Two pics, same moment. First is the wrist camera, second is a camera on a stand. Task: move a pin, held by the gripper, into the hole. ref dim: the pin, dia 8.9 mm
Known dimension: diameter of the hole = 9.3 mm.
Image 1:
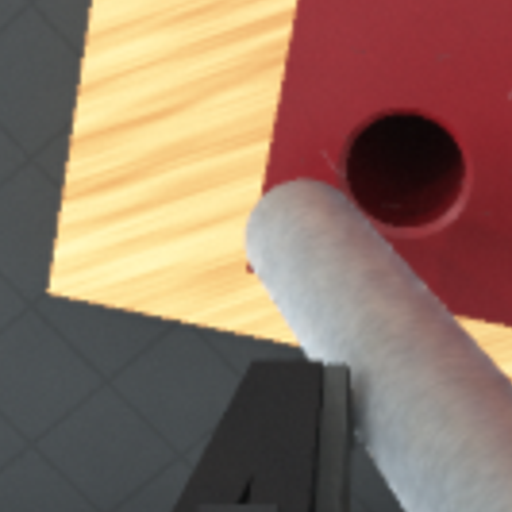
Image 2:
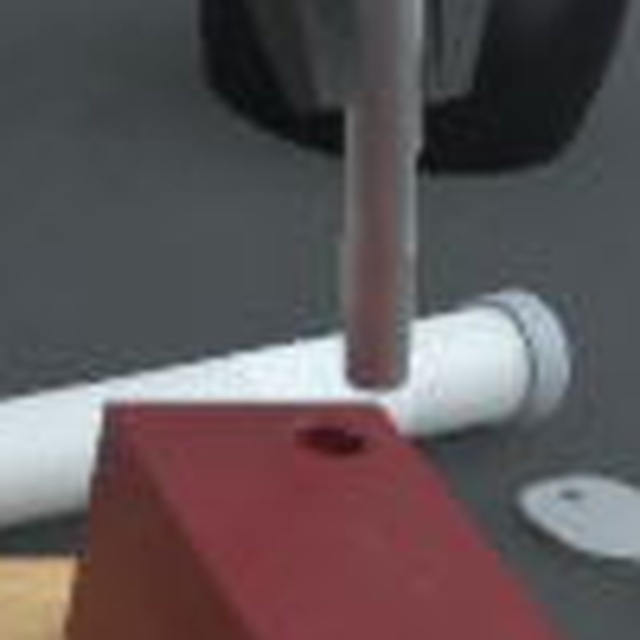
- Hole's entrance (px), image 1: (405, 173)
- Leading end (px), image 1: (303, 237)
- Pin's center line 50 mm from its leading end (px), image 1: (461, 447)
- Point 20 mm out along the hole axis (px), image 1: (392, 258)
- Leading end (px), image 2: (376, 373)
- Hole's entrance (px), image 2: (330, 437)
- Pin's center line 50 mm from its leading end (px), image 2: (383, 52)
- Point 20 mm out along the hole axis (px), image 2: (359, 300)
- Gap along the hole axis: 7.1 mm
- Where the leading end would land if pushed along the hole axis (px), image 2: (365, 421)
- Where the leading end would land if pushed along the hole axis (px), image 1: (311, 208)
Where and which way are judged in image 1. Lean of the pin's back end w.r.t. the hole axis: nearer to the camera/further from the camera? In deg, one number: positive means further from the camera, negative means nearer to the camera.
-8
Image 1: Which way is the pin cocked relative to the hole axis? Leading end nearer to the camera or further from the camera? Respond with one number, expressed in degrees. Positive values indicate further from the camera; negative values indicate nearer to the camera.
8
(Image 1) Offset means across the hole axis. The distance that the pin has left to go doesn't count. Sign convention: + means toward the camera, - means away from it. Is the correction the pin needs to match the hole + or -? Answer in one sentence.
The correction is +.
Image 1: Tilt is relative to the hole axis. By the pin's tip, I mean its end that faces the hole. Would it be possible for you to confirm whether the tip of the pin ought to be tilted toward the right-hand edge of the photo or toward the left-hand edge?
It ought to be tilted toward the right-hand edge.
